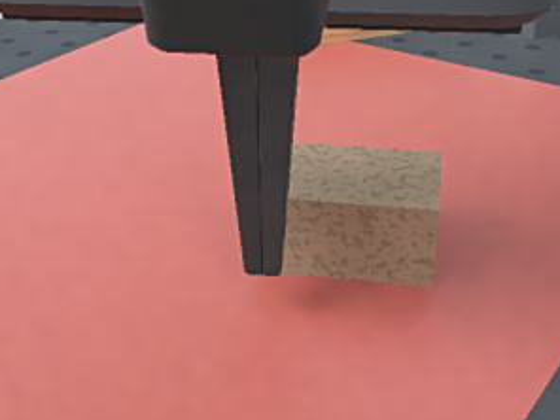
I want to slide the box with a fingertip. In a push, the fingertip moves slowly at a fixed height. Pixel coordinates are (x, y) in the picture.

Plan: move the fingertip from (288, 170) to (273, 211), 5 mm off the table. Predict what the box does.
It slides, and turns counterclockwise by about 20° (seen from above).
